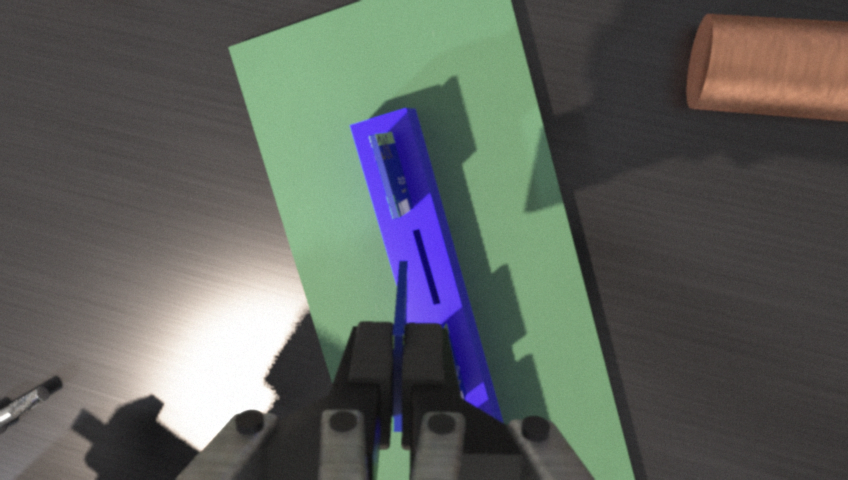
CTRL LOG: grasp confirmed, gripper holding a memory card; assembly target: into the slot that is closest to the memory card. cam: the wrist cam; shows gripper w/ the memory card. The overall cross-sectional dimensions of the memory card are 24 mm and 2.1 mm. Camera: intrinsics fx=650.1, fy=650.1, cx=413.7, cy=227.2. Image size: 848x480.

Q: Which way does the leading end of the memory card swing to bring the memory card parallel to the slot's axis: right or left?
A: Right
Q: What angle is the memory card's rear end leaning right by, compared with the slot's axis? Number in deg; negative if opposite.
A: 9.7
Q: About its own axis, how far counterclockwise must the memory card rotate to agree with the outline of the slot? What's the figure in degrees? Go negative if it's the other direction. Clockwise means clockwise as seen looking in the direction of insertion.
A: 18.7
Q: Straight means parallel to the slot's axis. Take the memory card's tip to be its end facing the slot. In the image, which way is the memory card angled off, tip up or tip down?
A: Tip up
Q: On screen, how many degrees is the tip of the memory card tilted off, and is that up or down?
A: 14.3°, up
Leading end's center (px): (402, 303)
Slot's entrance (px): (426, 267)
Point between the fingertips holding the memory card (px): (399, 356)
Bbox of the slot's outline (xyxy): [412, 228, 440, 305]
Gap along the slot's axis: 42.2 mm
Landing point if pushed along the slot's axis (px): (431, 265)
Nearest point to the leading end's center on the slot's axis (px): (397, 305)
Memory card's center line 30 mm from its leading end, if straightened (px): (371, 345)
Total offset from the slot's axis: 1.6 mm
